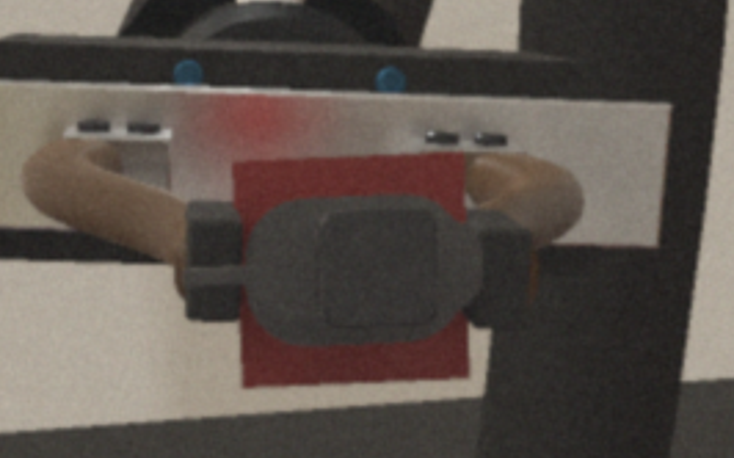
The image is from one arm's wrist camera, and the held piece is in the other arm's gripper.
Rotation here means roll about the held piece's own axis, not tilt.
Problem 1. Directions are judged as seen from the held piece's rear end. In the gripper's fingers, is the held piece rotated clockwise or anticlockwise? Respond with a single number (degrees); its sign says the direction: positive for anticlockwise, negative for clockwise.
-4
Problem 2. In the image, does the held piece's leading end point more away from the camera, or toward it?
Toward
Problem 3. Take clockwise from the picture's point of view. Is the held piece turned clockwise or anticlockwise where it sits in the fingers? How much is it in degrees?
Anticlockwise, 4 degrees
